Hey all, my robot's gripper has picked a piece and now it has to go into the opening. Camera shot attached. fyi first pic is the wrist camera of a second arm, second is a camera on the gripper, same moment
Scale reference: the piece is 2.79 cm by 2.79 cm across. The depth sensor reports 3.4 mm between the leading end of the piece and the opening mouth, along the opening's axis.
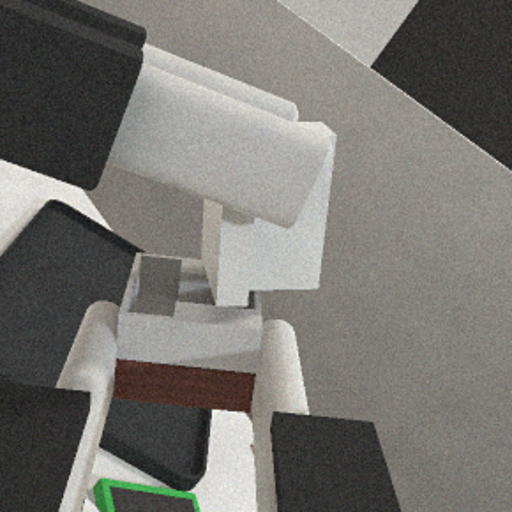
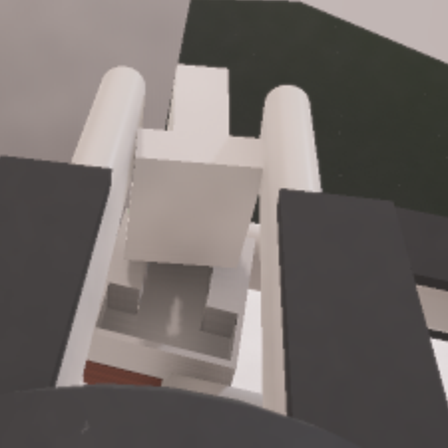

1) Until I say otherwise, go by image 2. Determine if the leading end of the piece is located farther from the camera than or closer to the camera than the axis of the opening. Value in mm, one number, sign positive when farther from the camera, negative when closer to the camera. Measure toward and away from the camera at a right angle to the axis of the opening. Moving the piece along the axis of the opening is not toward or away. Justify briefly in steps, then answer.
Image 2: leading end at (182, 214), opening at (176, 282)
Image 1: leading end at (260, 279), opening at (194, 287)
Let g be the gap along the axis, d the offset away from image 2's camera, and s the offset to the right in image 2
s ≈ -2.0 mm
In image 2 it looks 16.4 mm out along the axis: 0.53 g + 0.85 d + 0.01 s = 16.4
In image 1 it looks 4.1 mm out along the axis: 0.88 g + 0.01 d - 0.47 s = 4.1
Solving: g = 3.4 mm, d = 17.2 mm
Answer: +17.2
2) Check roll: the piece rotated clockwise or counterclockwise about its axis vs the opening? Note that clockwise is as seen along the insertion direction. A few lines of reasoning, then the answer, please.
Across its leading end, its midline runs from (128, 209) to (235, 218)
Matched to the opening, that would run from (130, 201) to (235, 226)
So it's rolled about 10° counterclockwise
Answer: counterclockwise
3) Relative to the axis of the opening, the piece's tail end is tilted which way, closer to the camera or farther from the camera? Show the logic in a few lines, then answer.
Leading end at (182, 214)
30 mm back along its center line: (195, 142)
If it were straight, that would be at (197, 137)
The difference has a component of 5.1 px closer to the camera
At about 3.24 px/mm, that's 5.1 / 3.24 = 1.6 mm
Its tail end leans asin(1.6 / 30) = 3° that way, so its leading end points farther from the camera
Answer: closer
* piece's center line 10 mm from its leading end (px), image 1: (263, 244)
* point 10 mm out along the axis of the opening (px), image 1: (197, 253)
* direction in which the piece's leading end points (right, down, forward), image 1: [-0.05, 0.93, 0.37]
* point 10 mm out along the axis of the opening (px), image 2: (181, 258)
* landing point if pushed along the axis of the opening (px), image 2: (180, 222)
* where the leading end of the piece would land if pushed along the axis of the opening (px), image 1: (258, 290)
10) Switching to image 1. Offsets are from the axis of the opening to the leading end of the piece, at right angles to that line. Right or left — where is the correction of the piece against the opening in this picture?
Left
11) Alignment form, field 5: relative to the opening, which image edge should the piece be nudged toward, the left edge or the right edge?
Left edge
